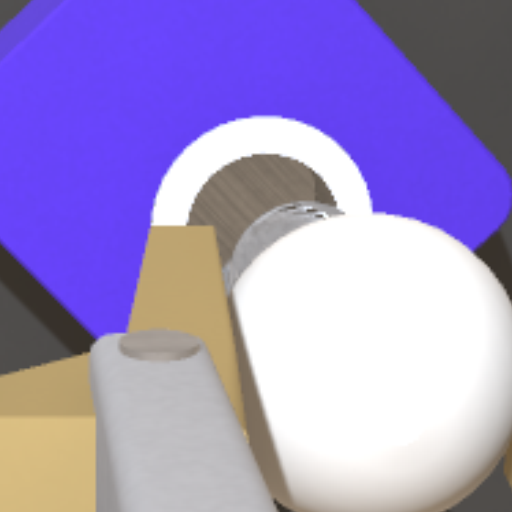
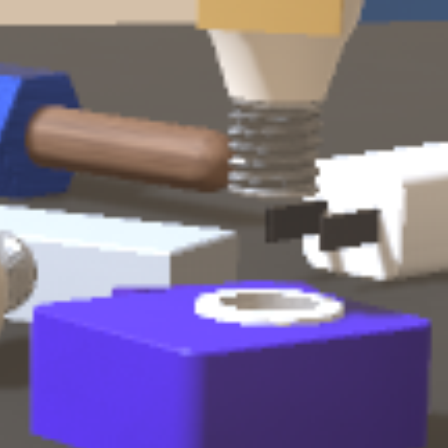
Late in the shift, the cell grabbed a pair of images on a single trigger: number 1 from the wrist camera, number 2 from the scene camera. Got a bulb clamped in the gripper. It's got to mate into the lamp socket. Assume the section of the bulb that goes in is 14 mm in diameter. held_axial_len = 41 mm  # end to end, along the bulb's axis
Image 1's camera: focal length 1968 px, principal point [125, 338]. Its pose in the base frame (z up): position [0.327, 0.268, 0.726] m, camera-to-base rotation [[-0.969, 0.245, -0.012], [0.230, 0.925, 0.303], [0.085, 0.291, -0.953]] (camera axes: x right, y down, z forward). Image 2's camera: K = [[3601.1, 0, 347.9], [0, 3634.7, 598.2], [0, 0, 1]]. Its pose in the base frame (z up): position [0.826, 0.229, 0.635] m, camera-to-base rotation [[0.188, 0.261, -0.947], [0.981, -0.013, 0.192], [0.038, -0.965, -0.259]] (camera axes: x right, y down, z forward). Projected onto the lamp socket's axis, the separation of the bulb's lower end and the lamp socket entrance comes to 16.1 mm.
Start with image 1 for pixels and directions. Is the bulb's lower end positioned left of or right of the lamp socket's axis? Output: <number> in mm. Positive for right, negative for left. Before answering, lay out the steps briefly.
Leading end at [301, 272], lamp socket at [263, 230]
Gap along the axis ≈ 16.1 mm
Pushed straight in, it lands at [273, 230]
Its miss has a component of 10.1 px right
Scale that way ≈ 10.01 px/mm
Offset = 10.1 / 10.01 = 1.0 mm
Final answer: 1.0

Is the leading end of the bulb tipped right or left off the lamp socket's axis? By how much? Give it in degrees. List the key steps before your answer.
Leading end at [301, 272]
30 mm back along its center line: [368, 373]
If it were straight, that would be at [368, 374]
The difference has a component of 0.3 px right
At about 12.87 px/mm, that's 0.3 / 12.87 = 0.0 mm
Its tail end leans asin(0.0 / 30) = 0° that way
Final answer: 0°

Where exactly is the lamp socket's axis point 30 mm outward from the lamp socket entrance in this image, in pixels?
[317, 315]

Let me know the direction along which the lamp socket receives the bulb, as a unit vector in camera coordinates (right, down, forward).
[-0.09, -0.29, 0.95]

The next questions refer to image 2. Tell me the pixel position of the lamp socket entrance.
[269, 302]

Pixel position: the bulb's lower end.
[273, 192]

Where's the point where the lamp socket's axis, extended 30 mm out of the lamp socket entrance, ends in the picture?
[276, 97]

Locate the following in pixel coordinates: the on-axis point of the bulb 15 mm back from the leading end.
[276, 89]

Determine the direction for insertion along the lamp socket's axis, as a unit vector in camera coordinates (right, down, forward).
[-0.04, 0.97, 0.26]

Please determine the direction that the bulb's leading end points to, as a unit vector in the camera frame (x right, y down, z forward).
[-0.04, 0.97, 0.26]

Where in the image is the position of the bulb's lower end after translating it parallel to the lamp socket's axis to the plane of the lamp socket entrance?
[270, 301]

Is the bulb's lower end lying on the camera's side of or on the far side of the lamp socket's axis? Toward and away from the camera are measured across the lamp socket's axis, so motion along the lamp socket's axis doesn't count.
far side

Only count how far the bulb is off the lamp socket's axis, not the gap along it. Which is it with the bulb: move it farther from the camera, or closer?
Move it closer to the camera, 1.0 mm.
